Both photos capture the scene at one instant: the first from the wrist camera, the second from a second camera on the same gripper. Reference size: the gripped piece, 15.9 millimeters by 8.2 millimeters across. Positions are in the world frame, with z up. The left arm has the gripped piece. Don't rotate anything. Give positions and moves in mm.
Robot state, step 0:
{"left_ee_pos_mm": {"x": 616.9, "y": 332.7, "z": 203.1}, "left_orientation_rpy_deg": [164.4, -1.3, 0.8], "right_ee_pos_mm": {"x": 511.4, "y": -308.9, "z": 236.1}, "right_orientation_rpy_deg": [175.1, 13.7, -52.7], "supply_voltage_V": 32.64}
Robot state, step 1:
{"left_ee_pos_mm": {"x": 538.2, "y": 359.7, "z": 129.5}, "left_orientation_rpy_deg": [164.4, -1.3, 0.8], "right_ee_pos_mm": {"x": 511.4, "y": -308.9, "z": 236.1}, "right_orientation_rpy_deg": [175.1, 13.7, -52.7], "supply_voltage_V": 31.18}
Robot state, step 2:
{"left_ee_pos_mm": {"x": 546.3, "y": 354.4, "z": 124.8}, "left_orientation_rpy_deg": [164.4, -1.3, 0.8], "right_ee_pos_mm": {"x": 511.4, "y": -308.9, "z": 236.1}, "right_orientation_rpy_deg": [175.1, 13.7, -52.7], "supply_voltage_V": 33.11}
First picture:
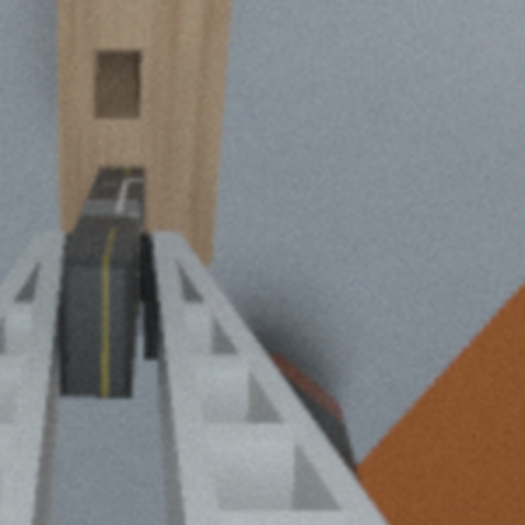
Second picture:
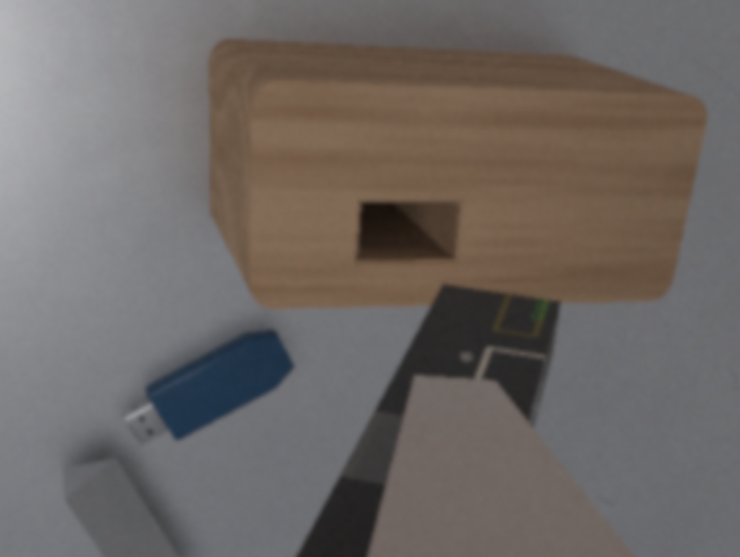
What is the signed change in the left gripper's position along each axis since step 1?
{"x": 8.1, "y": -5.3, "z": -4.7}
